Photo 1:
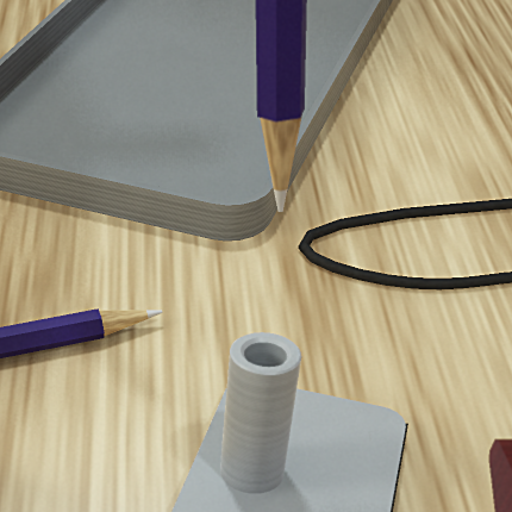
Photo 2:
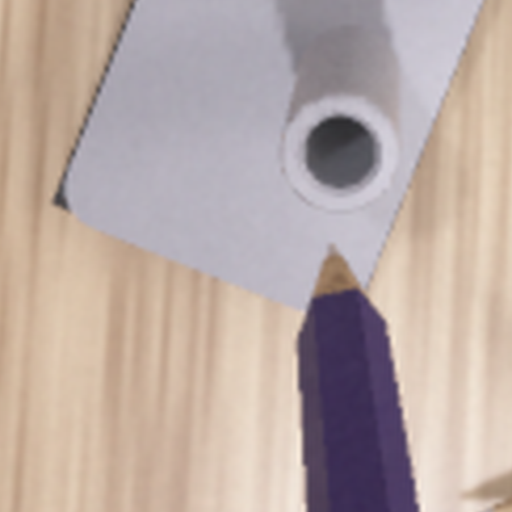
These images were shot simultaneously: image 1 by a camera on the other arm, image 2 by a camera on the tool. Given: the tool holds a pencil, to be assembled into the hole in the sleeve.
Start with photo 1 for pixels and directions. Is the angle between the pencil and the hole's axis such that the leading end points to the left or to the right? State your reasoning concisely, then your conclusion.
Leading end at (280, 211)
30 mm back along its center line: (281, 35)
If it were straight, that would be at (300, 37)
The difference has a component of 19.5 px to the left
At about 6.25 px/mm, that's 19.5 / 6.25 = 3.1 mm
Its rear end leans asin(3.1 / 30) = 6° that way, so its leading end points to the right
So: Right
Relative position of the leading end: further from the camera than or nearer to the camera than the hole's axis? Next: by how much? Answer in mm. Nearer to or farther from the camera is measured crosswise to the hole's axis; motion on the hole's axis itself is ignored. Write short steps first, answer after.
Photo 1: leading end at (280, 211), hole at (265, 351)
Photo 2: leading end at (332, 247), hole at (339, 154)
Let g be the gap along the axis, d the offset away from photo 1's camera, and s the offset to the right in photo 1
s ≈ -0.3 mm
In photo 1 it looks 25.6 mm out along the axis: 0.82 g + 0.57 d = 25.6
In photo 2 it looks 9.3 mm out along the axis: 0.32 g + 0.94 d - 0.09 s = 9.3
Solving: g = 31.9 mm, d = -1.0 mm
So: Nearer, 1.0 mm
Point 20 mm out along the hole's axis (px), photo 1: (275, 266)
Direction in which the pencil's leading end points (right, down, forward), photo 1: [0.06, 0.76, 0.64]
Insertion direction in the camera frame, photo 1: [-0.04, 0.74, 0.67]
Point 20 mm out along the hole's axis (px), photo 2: (331, 213)
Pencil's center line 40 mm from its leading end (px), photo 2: (357, 467)
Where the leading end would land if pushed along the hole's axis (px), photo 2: (344, 146)
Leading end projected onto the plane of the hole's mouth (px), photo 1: (263, 354)
